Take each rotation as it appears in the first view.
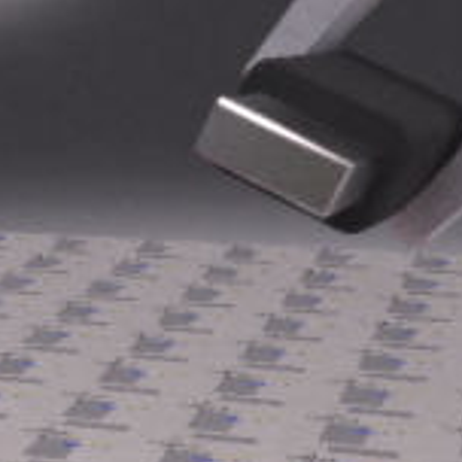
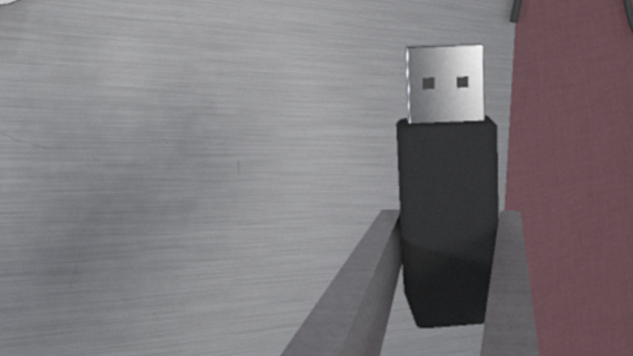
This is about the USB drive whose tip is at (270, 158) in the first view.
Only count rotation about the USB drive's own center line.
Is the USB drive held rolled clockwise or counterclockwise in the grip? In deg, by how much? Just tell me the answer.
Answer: Counterclockwise, 14.1 degrees
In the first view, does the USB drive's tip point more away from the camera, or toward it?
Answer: Toward
